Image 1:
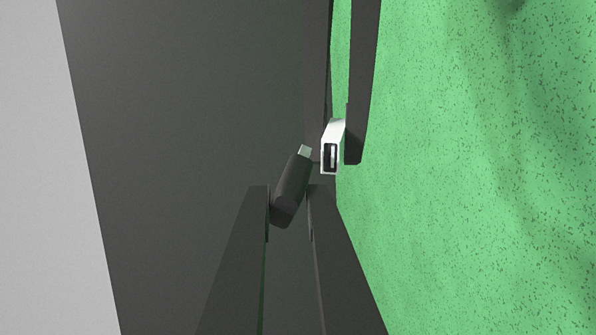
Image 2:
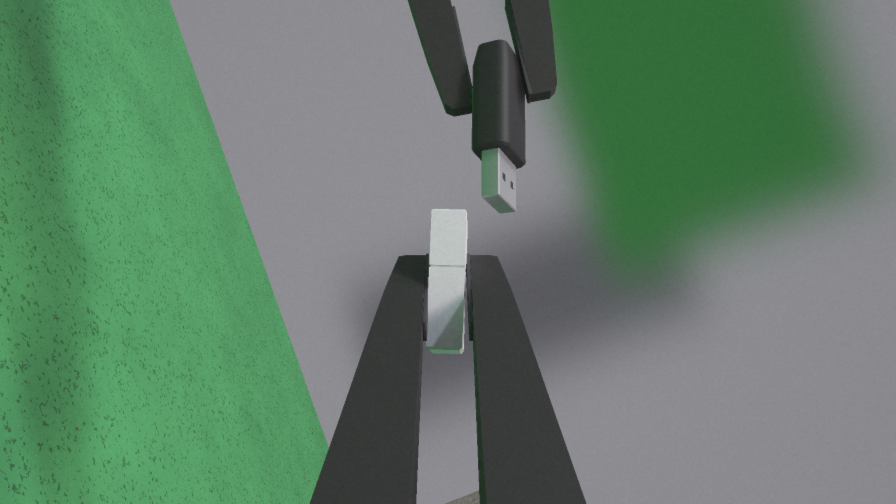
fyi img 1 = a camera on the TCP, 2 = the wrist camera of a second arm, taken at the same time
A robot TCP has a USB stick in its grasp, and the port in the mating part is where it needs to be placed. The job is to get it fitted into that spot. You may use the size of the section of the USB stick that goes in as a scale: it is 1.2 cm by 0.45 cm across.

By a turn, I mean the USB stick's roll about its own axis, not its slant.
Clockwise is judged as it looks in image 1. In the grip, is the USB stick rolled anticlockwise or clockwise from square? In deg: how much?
Clockwise, 22 degrees
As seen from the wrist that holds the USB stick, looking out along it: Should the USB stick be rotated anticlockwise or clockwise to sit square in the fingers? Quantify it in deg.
Anticlockwise, 22 degrees
